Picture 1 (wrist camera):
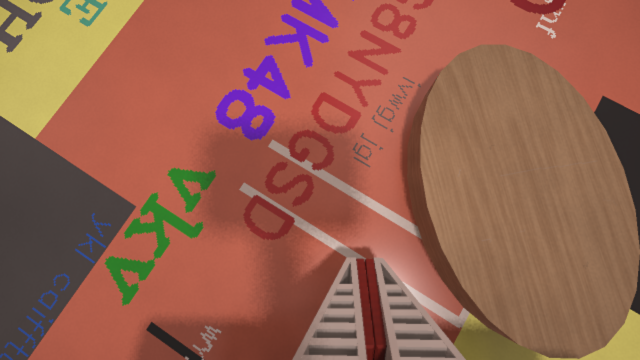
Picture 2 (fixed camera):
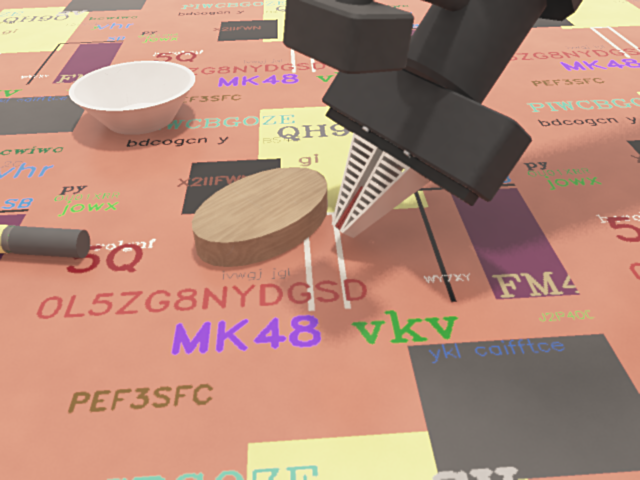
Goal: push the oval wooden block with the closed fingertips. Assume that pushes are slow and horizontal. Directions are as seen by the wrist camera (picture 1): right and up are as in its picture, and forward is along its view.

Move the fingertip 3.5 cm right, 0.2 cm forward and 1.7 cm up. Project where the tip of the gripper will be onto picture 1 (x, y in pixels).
[478, 211]

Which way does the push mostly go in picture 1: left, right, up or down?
right

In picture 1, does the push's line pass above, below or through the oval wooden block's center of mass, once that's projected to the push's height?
Through it

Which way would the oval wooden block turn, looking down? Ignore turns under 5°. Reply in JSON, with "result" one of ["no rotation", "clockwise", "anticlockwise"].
{"result": "no rotation"}

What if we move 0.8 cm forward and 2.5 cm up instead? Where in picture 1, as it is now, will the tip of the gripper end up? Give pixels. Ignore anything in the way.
[360, 184]

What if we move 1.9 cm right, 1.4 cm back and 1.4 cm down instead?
[446, 340]

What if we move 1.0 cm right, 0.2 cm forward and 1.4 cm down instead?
[394, 314]
